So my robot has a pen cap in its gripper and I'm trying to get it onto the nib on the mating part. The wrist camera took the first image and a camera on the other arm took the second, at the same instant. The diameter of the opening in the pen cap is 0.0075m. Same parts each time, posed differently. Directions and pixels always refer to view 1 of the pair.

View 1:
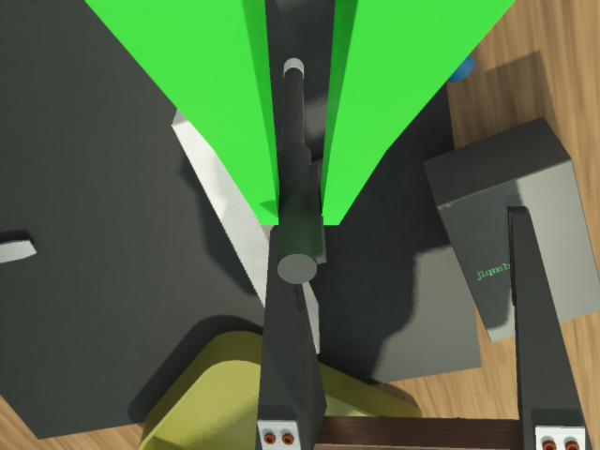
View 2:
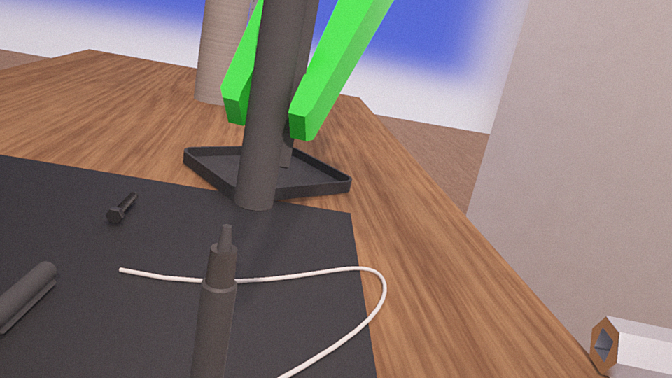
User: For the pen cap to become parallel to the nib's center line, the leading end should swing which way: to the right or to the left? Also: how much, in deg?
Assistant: 1° right

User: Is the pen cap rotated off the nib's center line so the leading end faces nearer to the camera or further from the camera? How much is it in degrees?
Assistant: 0°

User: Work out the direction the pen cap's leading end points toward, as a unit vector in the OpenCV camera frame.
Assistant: [-0.01, -0.60, 0.80]

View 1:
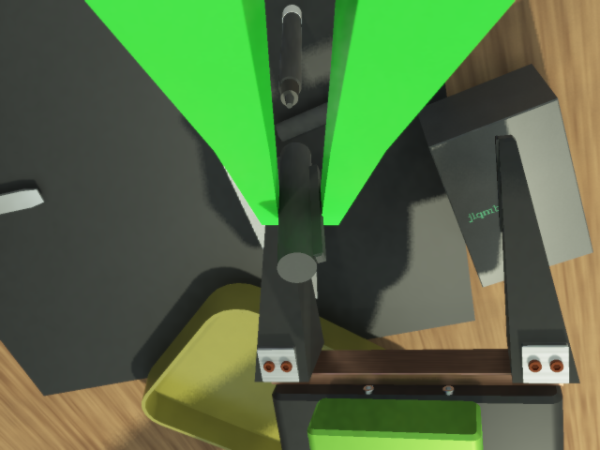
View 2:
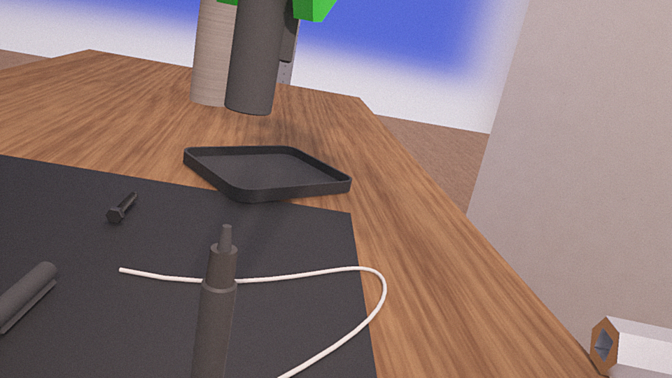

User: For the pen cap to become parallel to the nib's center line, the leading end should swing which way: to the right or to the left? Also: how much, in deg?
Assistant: 1° right

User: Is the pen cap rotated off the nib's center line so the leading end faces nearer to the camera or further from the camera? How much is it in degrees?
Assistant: 0°

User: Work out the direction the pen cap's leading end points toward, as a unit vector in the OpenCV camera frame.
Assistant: [-0.01, -0.59, 0.80]

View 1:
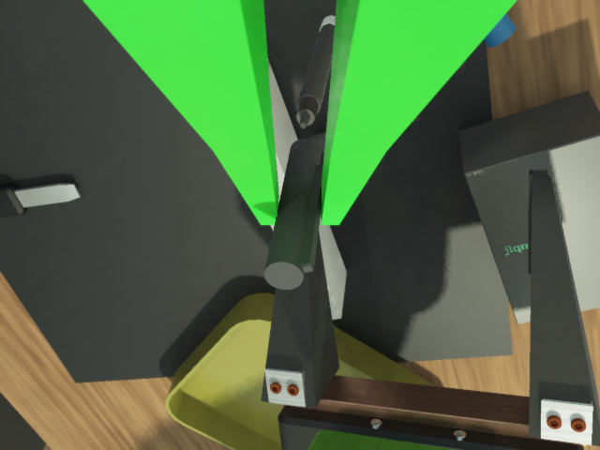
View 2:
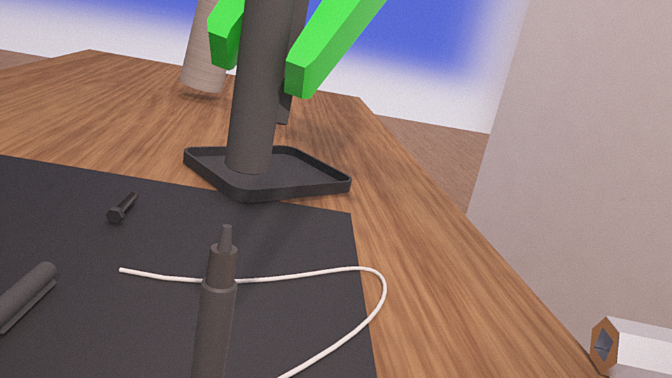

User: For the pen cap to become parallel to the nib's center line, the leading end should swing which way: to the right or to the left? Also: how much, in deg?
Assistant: 3° right

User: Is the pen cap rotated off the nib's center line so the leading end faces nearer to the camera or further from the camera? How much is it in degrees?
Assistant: 4° nearer

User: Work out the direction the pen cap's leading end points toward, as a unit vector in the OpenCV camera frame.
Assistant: [0.11, -0.65, 0.75]

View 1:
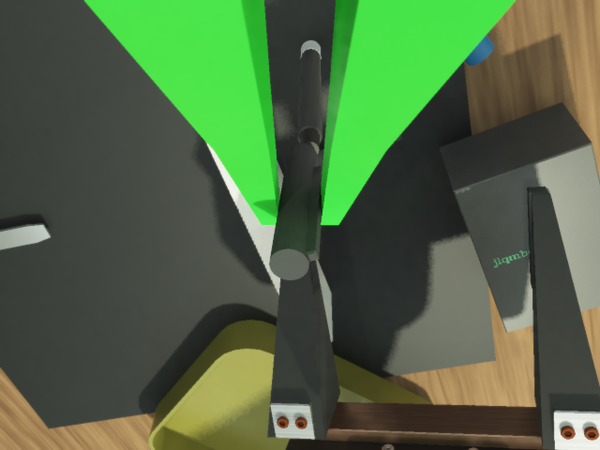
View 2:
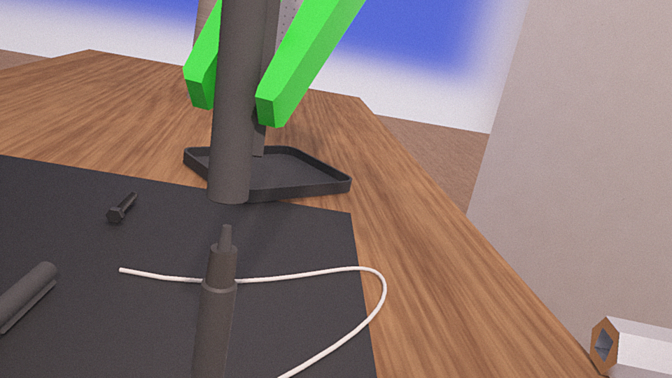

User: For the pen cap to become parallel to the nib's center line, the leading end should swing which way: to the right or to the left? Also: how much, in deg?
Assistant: 3° left

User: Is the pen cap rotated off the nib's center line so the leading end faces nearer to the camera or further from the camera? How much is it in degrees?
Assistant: 1° further

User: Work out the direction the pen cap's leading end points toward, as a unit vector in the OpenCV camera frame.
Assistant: [0.06, -0.57, 0.82]

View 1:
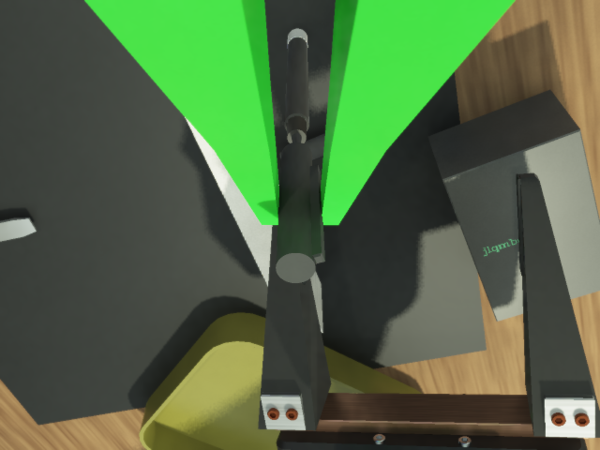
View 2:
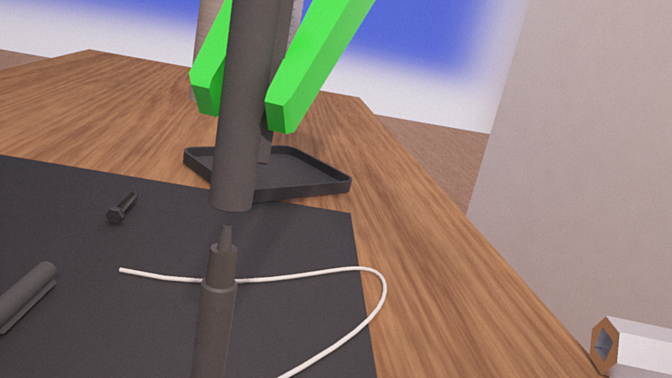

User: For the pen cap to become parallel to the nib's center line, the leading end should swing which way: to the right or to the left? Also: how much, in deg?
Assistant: 0°

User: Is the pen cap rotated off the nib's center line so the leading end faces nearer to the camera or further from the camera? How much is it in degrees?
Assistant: 0°

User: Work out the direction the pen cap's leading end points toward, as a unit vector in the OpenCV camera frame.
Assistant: [0.00, -0.60, 0.80]
